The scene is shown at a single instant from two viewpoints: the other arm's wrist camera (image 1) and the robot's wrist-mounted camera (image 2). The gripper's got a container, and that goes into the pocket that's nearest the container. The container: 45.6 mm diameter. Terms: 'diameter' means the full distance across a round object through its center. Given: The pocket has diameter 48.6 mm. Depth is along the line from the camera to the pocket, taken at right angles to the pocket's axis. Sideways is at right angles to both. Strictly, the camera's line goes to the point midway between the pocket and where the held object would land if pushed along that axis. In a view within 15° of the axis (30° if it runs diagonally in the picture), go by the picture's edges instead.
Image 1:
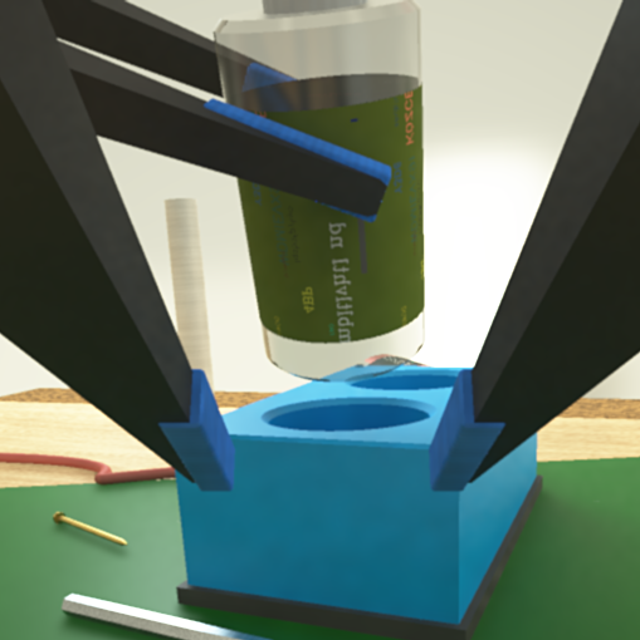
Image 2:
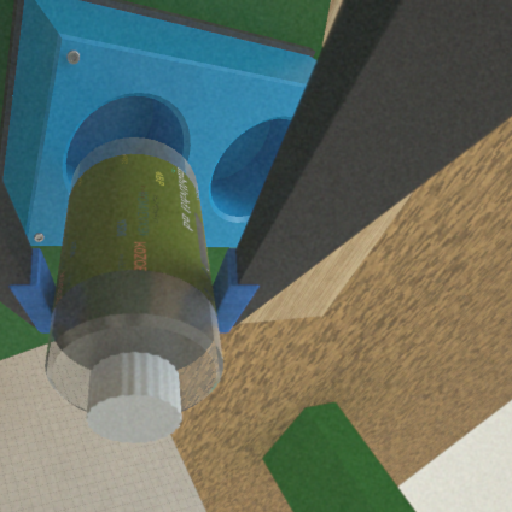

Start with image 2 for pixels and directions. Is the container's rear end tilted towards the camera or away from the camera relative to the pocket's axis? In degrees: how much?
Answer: Towards, 11°

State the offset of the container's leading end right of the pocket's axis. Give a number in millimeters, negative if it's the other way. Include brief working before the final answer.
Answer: Leading end at [134, 193], pocket at [128, 161]
Gap along the axis ≈ 20.1 mm
Pushed straight in, it lands at [115, 164]
Its miss has a component of 12.4 px left
Scale that way ≈ 2.62 px/mm
Offset = 12.4 / 2.62 = 4.7 mm
Final answer: -4.7

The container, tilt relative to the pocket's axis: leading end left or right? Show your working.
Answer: Leading end at [134, 193]
50 mm back along its center line: [134, 292]
If it were straight, that would be at [192, 286]
The difference has a component of 50.9 px left
At about 3.36 px/mm, that's 50.9 / 3.36 = 15.1 mm
Its rear end leans asin(15.1 / 50) = 18° that way, so its leading end points right
Final answer: Right
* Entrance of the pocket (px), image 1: [348, 412]
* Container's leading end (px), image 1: [345, 346]
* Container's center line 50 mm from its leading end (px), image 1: [329, 159]
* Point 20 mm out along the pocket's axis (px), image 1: [345, 344]
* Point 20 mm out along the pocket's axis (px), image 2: [147, 189]
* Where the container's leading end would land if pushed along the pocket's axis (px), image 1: [348, 415]
